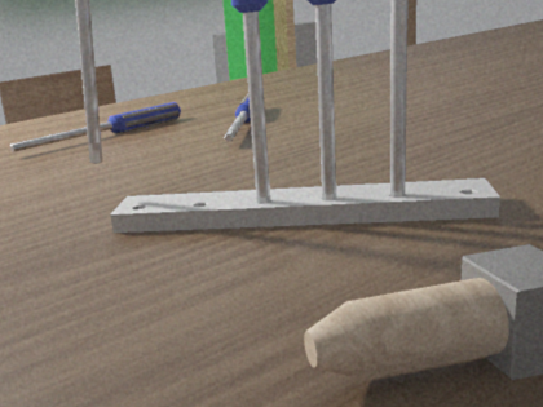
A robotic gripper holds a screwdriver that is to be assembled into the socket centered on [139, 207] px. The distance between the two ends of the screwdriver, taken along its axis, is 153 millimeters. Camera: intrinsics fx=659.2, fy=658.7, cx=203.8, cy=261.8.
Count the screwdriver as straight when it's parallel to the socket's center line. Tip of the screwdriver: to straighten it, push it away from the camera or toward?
Toward
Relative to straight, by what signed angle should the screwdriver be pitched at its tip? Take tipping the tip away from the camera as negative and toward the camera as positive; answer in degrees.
+5°
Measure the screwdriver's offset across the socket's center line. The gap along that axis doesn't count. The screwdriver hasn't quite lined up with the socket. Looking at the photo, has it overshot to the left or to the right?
It has overshot to the left.
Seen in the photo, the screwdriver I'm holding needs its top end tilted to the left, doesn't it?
Yes
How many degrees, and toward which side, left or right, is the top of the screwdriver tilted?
4 degrees, right
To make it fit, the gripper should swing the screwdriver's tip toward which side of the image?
Right
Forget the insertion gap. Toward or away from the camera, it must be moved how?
Toward the camera
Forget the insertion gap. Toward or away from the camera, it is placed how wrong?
Too far away from the camera
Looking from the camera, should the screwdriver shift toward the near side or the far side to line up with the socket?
Near side
